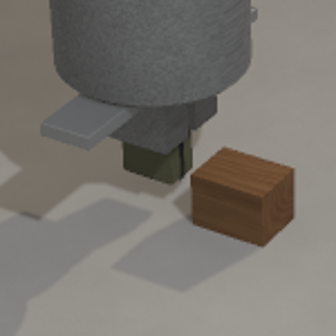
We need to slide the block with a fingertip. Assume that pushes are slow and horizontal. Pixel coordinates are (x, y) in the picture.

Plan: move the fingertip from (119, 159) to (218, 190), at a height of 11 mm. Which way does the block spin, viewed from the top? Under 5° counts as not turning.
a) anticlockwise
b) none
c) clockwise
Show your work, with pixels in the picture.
In the picture, it goes mostly right.
The center of mass is at (243, 196).
The push's line passes through the center of mass.
Pushing right, through the center of mass, slides it with almost no turn.
Answer: b
